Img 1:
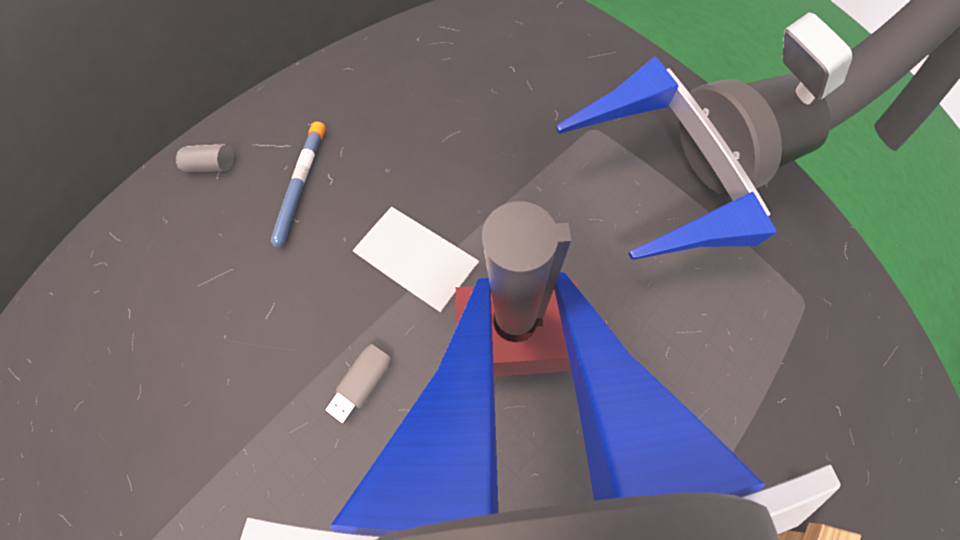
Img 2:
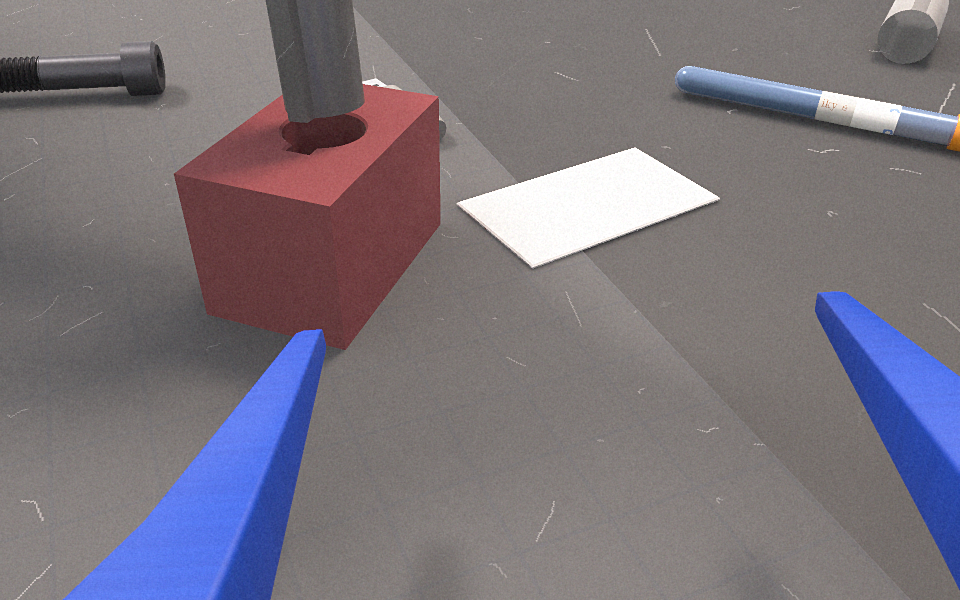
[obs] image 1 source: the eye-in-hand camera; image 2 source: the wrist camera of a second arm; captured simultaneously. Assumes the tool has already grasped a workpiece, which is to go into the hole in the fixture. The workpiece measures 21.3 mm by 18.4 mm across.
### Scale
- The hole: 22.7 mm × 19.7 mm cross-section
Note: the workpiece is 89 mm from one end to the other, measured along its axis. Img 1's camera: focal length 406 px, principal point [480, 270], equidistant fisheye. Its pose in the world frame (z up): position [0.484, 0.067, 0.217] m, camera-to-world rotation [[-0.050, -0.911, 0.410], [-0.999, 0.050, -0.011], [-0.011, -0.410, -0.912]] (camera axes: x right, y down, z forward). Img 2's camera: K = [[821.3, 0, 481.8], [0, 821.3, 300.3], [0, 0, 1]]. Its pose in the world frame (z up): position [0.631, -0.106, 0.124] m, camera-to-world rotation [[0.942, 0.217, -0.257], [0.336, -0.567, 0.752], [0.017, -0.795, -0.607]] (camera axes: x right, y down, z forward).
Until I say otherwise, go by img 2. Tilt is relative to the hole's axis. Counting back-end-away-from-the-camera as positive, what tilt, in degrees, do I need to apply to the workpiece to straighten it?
-6 degrees

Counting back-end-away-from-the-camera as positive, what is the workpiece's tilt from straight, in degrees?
6 degrees

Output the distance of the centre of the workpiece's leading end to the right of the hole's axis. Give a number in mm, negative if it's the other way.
1

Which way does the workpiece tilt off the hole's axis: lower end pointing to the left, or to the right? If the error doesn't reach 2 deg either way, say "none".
right

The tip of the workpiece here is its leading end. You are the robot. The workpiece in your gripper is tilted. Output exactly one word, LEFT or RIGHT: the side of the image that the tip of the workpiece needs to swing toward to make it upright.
LEFT

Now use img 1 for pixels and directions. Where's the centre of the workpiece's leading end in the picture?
[515, 314]

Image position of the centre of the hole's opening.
[515, 320]

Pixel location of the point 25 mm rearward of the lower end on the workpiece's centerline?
[516, 301]

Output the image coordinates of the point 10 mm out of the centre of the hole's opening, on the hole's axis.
[516, 314]

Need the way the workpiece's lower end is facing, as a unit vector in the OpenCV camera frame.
[0.07, 0.32, 0.94]

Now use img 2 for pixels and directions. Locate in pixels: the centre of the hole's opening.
[323, 128]

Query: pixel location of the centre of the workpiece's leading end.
[325, 104]

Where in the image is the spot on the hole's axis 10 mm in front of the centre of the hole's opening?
[319, 87]

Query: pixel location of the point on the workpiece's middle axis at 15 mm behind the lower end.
[315, 38]

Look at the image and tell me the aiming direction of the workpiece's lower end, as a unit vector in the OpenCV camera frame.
[0.05, 0.85, 0.53]

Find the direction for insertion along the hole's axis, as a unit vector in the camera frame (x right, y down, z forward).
[-0.02, 0.79, 0.61]

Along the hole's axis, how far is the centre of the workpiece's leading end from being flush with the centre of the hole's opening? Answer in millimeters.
6 mm

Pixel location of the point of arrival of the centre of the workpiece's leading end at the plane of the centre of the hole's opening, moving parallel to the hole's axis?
[327, 128]

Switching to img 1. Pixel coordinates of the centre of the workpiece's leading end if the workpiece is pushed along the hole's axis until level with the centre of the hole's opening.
[514, 318]
